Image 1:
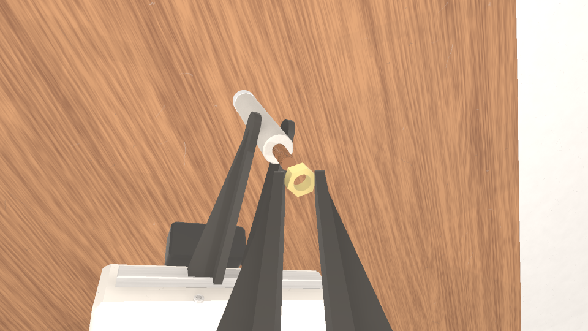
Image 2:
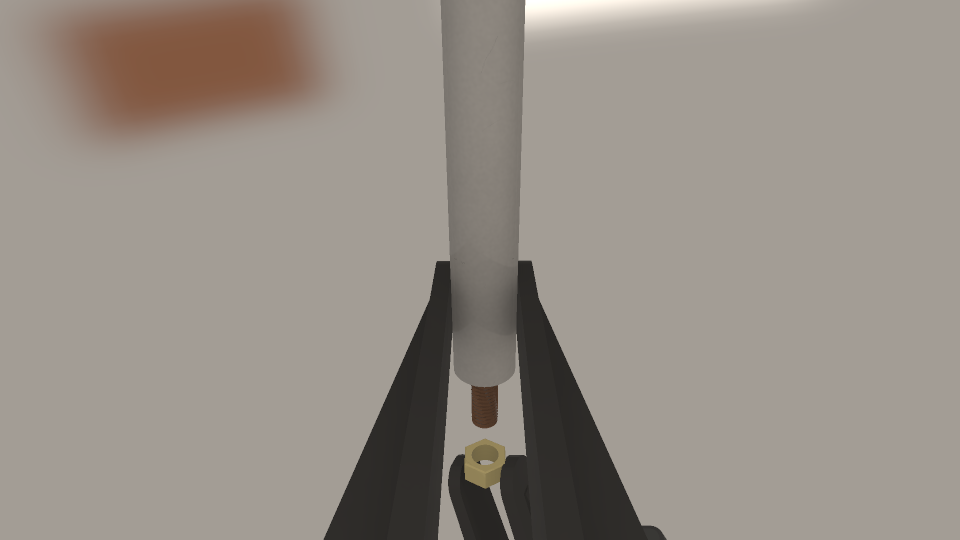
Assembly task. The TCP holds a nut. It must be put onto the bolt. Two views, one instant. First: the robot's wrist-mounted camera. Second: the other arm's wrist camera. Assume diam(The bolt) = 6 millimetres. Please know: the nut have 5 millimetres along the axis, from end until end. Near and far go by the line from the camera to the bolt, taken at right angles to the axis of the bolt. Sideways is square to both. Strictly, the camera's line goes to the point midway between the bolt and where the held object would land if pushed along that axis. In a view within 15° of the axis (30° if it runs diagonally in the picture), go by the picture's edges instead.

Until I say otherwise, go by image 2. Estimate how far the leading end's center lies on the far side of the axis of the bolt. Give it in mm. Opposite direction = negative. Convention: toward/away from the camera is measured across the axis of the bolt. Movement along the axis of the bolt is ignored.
0
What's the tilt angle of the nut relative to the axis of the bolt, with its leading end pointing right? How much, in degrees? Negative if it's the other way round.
0.0
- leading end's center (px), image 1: [297, 176]
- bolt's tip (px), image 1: [288, 164]
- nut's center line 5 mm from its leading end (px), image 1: [302, 182]
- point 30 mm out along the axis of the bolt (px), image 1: [317, 204]
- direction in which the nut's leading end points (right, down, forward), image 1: [-0.31, -0.42, 0.85]
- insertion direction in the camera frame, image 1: [-0.31, -0.42, 0.85]
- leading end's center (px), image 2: [485, 454]
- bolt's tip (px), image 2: [484, 419]
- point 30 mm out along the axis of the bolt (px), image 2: [485, 510]
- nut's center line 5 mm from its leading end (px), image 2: [485, 469]
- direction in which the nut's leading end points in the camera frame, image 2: [0.00, -0.88, -0.47]
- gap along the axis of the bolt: 11 mm
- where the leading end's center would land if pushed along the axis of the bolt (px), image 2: [485, 419]
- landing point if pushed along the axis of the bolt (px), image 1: [288, 163]
